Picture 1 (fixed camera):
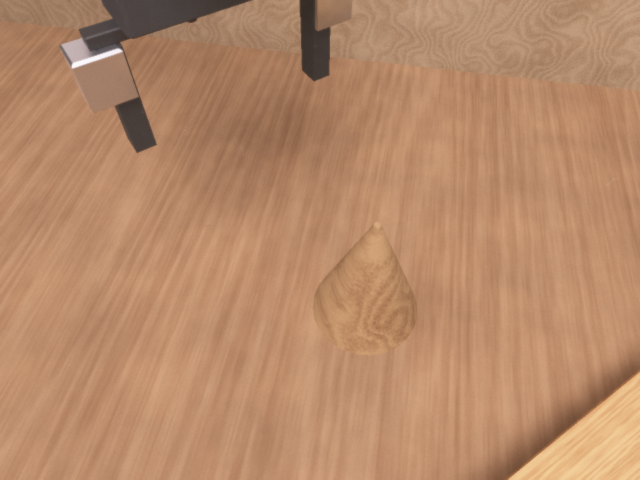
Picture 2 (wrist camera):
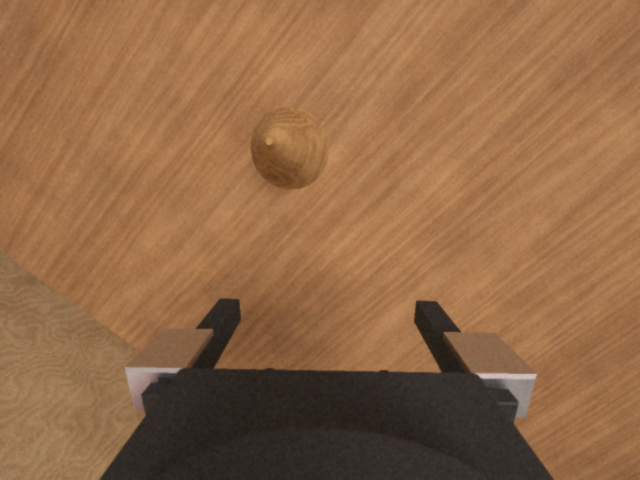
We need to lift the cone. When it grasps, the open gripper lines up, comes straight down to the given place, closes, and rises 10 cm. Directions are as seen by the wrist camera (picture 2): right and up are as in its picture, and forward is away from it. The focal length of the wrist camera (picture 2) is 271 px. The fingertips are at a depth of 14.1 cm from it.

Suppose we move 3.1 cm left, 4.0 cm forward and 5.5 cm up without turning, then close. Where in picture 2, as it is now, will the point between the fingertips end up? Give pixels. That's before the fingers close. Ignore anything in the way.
(279, 212)

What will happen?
The fingers miss it, and close on air.

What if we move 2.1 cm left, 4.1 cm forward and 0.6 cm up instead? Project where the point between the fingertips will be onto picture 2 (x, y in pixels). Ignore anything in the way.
(294, 285)

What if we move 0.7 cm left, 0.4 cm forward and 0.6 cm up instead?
(313, 297)
